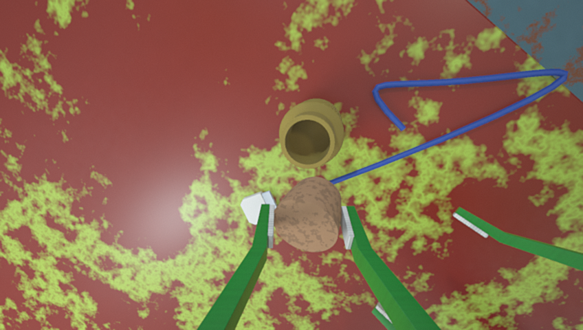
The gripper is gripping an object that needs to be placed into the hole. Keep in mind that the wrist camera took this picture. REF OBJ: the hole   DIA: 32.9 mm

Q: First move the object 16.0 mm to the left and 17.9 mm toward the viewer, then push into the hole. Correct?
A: Not yet. Swing the object's tail end 8 degrees to the right and 17 degrees toward the viewer, pivoting on its leading end. Then make that move, and slide it straight in.
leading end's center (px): (317, 196)
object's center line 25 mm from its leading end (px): (304, 226)
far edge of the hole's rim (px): (301, 163)
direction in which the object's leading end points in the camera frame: [0.33, -0.51, 0.79]
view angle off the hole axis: 13 degrees
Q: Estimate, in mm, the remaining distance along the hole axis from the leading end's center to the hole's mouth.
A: Can't tell exactly when looking along the axis: about 34 to 54 mm. A look from the side would settle it.
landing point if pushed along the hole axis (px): (321, 171)
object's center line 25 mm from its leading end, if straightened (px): (314, 216)
